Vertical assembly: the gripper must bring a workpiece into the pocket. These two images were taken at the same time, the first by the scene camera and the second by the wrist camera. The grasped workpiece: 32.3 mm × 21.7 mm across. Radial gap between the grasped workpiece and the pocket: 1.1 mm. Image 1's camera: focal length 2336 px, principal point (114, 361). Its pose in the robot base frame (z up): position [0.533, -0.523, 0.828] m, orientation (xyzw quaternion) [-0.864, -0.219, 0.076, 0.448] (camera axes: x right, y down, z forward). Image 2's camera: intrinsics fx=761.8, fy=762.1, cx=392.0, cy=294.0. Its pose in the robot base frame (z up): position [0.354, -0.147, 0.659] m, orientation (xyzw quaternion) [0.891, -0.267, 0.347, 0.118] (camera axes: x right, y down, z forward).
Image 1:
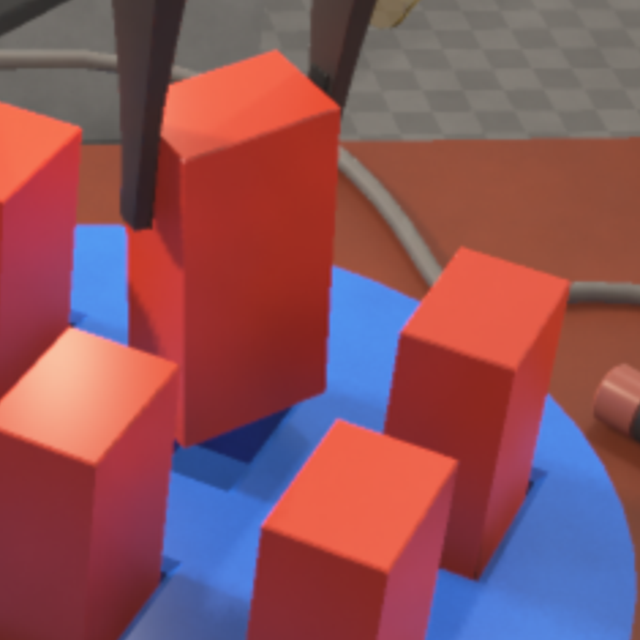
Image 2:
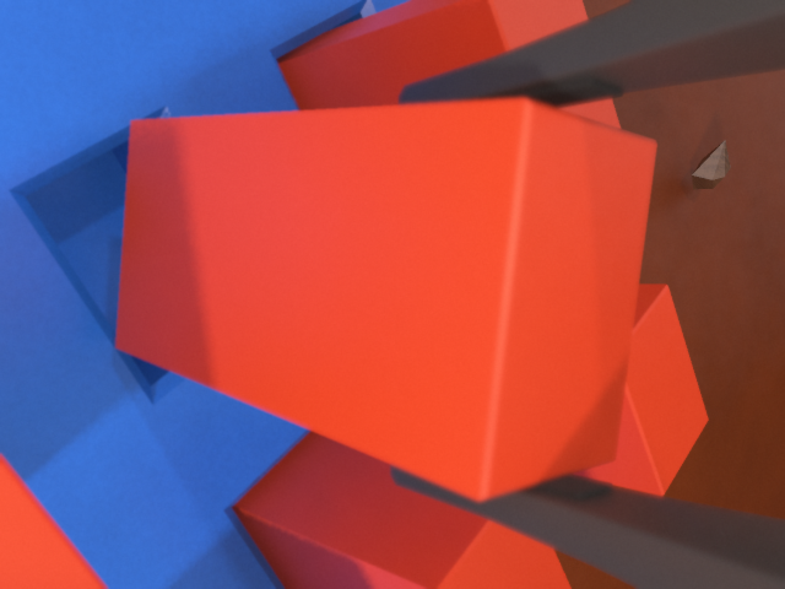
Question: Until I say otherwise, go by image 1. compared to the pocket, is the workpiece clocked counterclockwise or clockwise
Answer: clockwise
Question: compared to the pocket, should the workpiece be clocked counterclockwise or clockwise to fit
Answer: counterclockwise
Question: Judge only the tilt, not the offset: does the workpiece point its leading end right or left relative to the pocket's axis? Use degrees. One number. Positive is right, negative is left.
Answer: 4
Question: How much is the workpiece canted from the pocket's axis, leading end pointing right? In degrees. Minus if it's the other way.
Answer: 4
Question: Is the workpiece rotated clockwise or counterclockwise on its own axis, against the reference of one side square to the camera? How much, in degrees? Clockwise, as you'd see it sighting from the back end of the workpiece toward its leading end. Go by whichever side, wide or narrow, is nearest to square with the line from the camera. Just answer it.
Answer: 32° counterclockwise
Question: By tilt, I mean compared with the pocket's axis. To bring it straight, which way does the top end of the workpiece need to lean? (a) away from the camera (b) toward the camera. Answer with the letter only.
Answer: a
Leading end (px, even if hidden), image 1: (227, 390)
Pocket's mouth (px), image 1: (210, 418)
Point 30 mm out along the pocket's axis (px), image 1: (223, 294)
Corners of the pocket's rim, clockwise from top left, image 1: (192, 356), (298, 392), (229, 485), (118, 445)
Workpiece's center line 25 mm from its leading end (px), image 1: (228, 291)
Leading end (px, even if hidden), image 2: (190, 239)
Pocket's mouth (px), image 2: (159, 255)
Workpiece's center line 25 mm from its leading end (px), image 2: (288, 256)
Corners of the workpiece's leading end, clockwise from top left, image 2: (132, 123), (255, 145), (239, 339), (117, 344)
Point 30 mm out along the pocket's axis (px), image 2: (265, 252)
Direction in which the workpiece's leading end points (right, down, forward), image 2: [-0.70, -0.14, 0.70]
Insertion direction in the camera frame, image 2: [-0.68, -0.02, 0.73]
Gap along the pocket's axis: 7.3 mm
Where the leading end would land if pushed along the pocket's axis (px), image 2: (167, 240)
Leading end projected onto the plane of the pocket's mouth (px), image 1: (223, 419)
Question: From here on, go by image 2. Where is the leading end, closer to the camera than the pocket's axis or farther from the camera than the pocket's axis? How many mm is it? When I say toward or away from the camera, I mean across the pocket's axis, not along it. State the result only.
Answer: 1.5 mm farther
